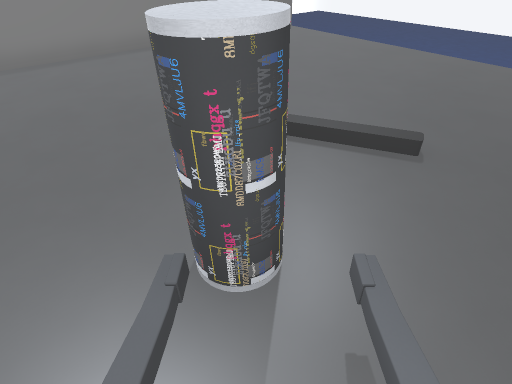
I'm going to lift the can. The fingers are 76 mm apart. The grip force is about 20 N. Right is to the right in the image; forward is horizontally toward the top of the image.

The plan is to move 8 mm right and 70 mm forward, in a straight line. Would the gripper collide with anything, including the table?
Yes

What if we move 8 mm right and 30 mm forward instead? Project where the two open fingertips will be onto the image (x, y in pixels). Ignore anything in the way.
(211, 220) and (353, 220)

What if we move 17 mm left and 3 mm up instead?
(151, 258) and (315, 259)

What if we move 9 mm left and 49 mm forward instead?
(187, 199) and (316, 198)

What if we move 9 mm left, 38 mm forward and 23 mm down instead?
(189, 239) and (314, 239)

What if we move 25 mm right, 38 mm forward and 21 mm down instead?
(244, 235) and (371, 235)

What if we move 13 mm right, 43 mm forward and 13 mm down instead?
(223, 221) and (351, 220)
